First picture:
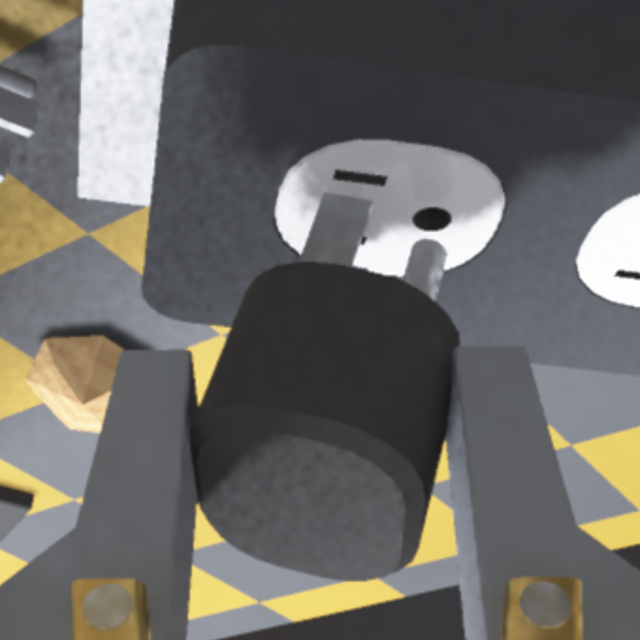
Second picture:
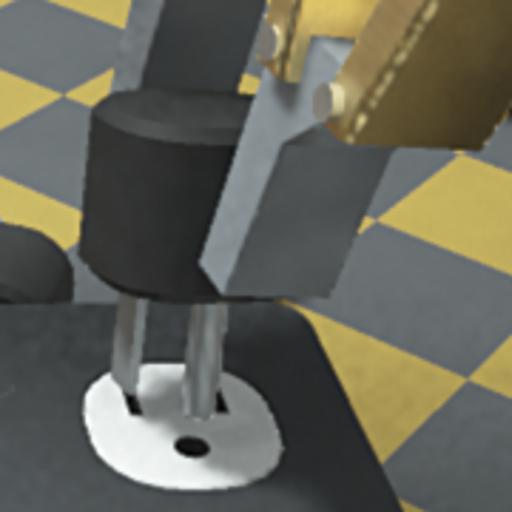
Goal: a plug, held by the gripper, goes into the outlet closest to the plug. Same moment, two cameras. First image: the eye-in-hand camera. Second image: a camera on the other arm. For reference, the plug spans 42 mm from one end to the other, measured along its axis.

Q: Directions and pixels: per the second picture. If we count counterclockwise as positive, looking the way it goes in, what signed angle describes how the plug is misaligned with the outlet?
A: 11°
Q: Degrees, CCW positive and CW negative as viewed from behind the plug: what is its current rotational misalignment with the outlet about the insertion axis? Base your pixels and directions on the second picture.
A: 11°
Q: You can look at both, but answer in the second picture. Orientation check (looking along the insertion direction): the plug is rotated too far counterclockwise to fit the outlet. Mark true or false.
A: True
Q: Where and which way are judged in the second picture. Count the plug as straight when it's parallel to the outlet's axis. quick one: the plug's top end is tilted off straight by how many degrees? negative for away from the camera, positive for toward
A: -15°
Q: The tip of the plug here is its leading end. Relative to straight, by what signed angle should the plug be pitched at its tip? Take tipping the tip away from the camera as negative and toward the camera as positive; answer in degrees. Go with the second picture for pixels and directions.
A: -15°
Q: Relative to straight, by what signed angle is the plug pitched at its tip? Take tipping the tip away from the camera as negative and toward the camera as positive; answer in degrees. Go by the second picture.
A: +15°
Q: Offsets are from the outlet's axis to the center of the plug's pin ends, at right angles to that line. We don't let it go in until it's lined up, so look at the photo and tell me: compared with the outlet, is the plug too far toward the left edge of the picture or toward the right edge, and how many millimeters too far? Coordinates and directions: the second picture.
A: Toward the left edge, 0.9 mm
